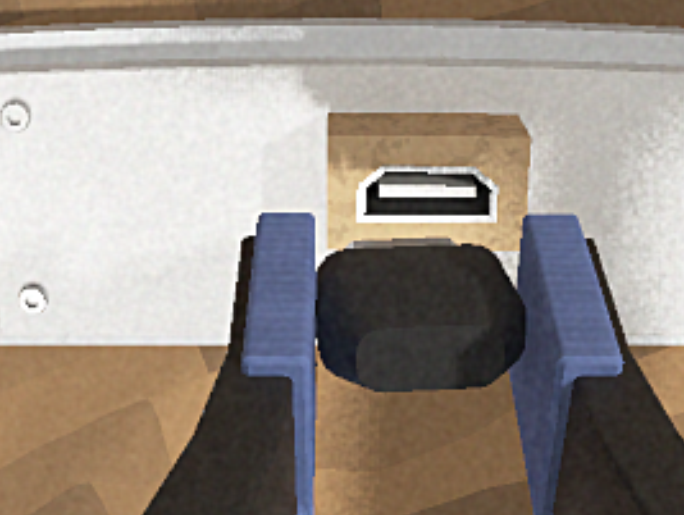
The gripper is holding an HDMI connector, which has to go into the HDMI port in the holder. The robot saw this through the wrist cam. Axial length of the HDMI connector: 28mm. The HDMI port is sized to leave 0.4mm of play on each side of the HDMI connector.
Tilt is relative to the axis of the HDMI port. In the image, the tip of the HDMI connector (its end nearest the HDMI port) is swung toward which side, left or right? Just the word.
left
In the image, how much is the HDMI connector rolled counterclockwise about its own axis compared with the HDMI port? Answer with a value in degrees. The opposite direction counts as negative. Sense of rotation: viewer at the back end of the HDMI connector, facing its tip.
2
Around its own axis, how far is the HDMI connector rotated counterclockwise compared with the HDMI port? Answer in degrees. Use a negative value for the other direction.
2
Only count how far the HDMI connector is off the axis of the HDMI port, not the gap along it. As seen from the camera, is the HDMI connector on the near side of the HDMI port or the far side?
far
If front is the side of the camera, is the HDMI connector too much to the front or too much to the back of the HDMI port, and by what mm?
Too much to the back, 1 mm.
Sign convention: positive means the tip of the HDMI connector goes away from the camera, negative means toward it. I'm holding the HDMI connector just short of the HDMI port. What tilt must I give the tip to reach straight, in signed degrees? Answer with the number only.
-3
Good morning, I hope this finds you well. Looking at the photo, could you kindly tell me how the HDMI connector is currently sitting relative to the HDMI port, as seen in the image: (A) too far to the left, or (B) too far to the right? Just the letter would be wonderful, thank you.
A
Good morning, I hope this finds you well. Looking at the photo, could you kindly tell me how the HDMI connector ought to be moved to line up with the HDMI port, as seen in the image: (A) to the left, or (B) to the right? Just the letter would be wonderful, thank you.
B
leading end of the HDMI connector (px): [400, 258]
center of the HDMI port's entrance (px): [428, 193]
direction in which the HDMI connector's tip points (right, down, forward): [-0.04, -0.37, 0.93]
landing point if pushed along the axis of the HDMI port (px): [393, 206]
